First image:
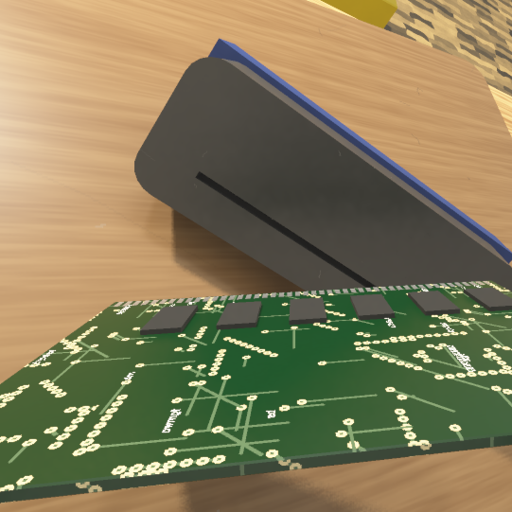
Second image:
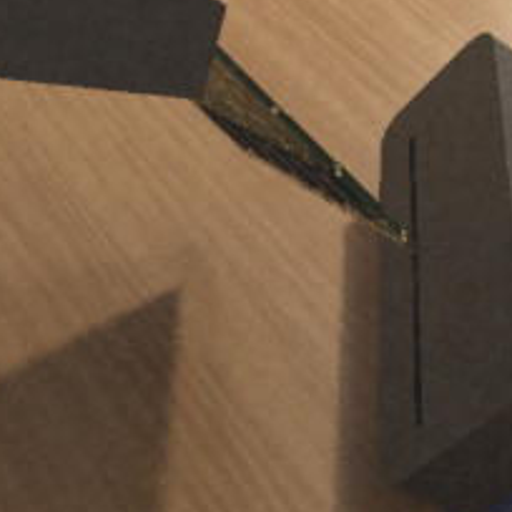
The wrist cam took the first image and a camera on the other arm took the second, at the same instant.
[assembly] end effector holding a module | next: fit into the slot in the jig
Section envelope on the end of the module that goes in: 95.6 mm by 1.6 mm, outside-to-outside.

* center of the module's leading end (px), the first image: (314, 293)
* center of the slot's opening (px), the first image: (330, 260)
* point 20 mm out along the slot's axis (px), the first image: (329, 289)
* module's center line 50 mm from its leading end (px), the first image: (328, 391)
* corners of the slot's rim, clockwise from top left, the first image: (204, 174), (443, 330), (439, 334), (200, 180)
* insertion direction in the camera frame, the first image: [-0.04, -0.31, 0.95]
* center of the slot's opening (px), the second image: (414, 264)
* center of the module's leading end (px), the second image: (322, 195)
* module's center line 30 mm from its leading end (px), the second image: (233, 109)
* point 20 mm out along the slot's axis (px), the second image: (347, 224)
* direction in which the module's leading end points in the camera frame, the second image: [0.64, 0.59, 0.48]
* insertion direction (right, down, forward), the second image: [0.80, 0.46, 0.39]
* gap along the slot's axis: 27 mm
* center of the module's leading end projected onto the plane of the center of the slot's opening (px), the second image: (414, 251)
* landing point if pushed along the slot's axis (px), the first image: (318, 252)

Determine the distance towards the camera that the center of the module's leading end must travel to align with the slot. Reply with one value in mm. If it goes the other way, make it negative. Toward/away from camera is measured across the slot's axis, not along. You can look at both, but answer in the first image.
-2

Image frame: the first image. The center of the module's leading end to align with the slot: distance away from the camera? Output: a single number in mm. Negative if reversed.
2

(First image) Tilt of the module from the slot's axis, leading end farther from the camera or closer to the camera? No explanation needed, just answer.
farther

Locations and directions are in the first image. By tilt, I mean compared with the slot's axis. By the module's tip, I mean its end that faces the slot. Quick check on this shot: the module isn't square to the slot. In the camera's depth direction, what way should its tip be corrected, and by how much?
Toward the camera, 12°

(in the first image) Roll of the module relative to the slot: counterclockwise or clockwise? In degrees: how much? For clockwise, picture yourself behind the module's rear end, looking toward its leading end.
counterclockwise, 36°

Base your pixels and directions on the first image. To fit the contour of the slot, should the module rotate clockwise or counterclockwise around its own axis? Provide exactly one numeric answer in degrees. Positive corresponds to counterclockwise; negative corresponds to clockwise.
-36

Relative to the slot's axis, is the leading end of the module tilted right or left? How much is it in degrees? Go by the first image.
left, 5°

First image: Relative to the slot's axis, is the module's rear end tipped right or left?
right

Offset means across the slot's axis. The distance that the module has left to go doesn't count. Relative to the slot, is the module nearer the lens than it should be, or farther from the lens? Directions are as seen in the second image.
Farther
